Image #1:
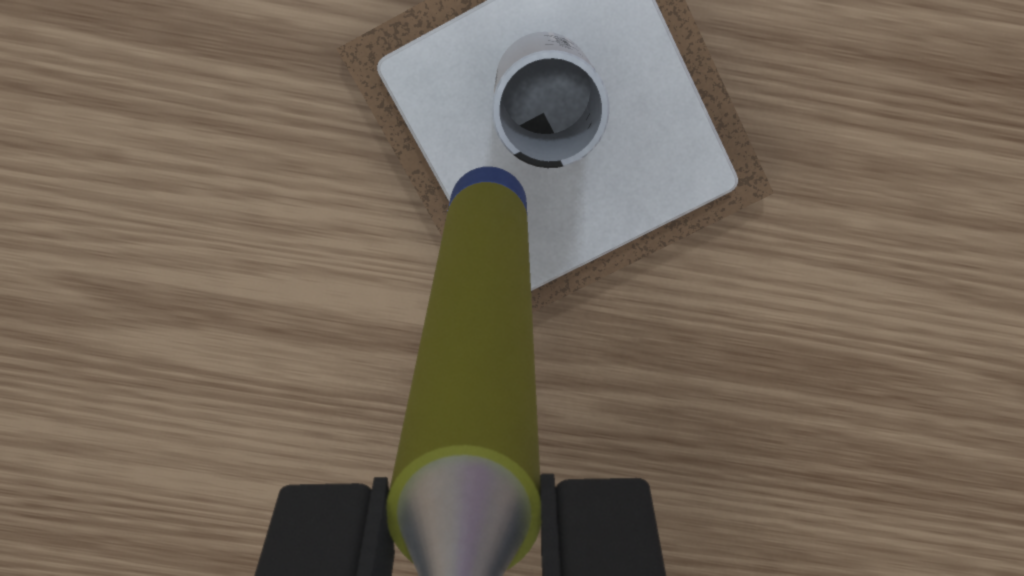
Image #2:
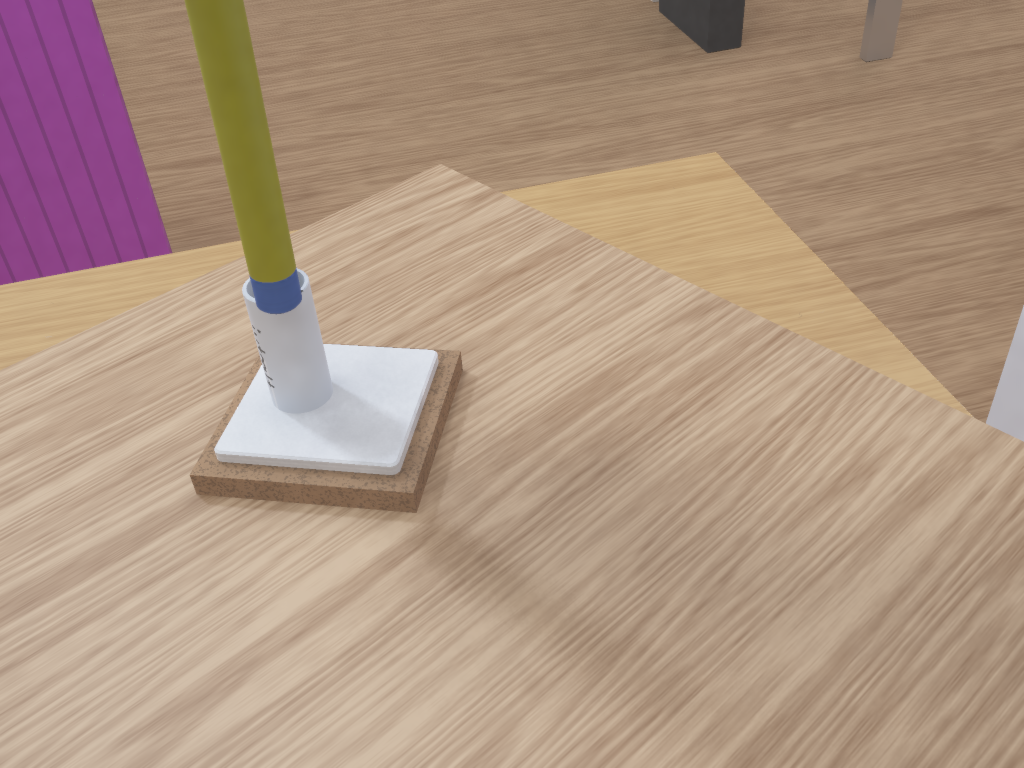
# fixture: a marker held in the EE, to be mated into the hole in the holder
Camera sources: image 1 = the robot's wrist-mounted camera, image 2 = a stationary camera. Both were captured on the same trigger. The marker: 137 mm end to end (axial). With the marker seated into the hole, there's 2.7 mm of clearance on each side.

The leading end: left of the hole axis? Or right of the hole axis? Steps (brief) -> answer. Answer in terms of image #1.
Leading end at (488, 202), hole at (550, 110)
Gap along the axis ≈ 6.1 mm
Pushed straight in, it lands at (489, 196)
Its miss has a component of 61.4 px left
Scale that way ≈ 4.83 px/mm
Offset = 61.4 / 4.83 = 12.7 mm
Final answer: Left
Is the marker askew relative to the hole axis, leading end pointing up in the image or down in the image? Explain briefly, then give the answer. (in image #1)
Leading end at (488, 202)
50 mm back along its center line: (482, 285)
If it were straight, that would be at (481, 273)
The difference has a component of 12.2 px down in the image
At about 5.99 px/mm, that's 12.2 / 5.99 = 2.0 mm
Its back end leans asin(2.0 / 50) = 2° that way, so its leading end points up in the image
Final answer: Up
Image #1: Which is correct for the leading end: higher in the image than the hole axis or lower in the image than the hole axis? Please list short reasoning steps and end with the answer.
Leading end at (488, 202), hole at (550, 110)
Gap along the axis ≈ 6.1 mm
Pushed straight in, it lands at (489, 196)
Its miss has a component of 85.7 px down in the image
Scale that way ≈ 4.79 px/mm
Offset = 85.7 / 4.79 = 17.9 mm
Final answer: Lower
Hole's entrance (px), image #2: (275, 283)
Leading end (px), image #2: (279, 302)
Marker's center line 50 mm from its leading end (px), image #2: (251, 172)
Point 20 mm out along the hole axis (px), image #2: (263, 236)
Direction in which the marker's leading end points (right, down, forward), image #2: [0.03, 0.76, 0.65]
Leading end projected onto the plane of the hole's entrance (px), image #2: (283, 316)
